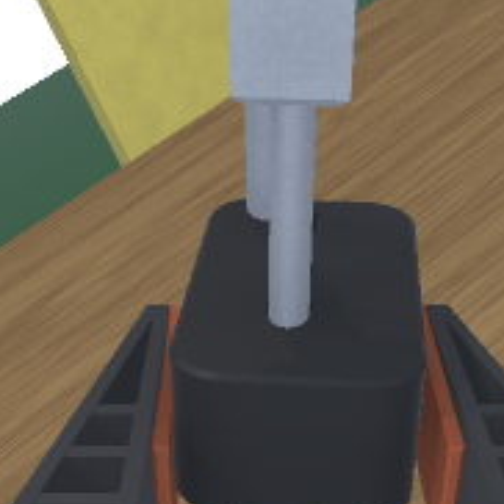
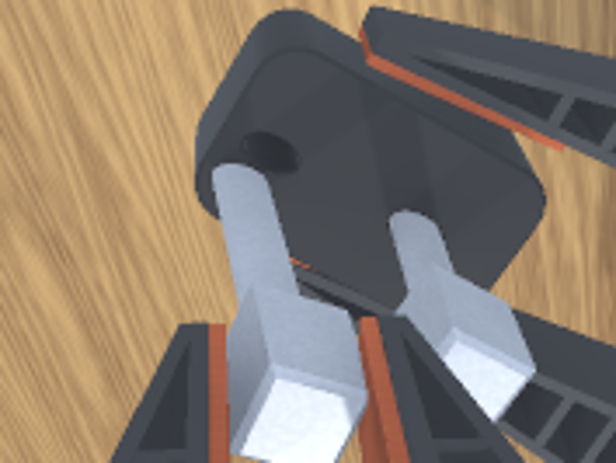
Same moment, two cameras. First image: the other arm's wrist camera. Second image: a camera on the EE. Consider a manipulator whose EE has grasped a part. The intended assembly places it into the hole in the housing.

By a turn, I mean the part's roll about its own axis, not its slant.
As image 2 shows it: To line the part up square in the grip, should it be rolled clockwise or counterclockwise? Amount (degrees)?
counterclockwise, 24°
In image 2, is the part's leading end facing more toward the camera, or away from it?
away
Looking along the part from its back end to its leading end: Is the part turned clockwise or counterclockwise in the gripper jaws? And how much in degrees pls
clockwise, 24°
